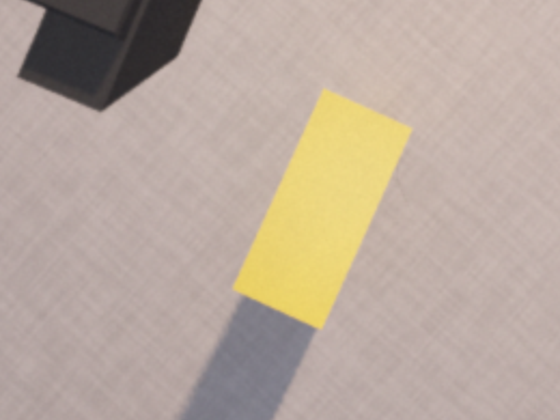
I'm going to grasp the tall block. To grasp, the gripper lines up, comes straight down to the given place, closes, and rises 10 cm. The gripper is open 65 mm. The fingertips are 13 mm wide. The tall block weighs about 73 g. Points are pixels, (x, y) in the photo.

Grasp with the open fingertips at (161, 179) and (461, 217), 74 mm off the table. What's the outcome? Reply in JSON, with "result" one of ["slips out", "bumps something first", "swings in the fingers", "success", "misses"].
{"result": "success"}
